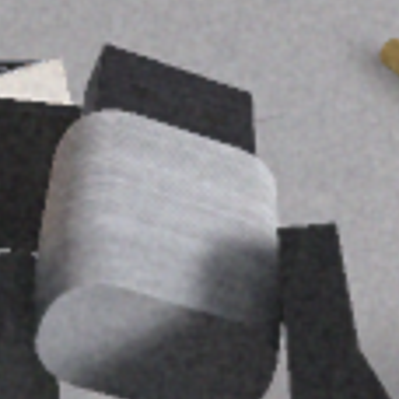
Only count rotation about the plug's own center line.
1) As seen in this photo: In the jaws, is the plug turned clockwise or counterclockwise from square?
clockwise

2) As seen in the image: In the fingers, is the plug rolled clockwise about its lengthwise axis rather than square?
yes
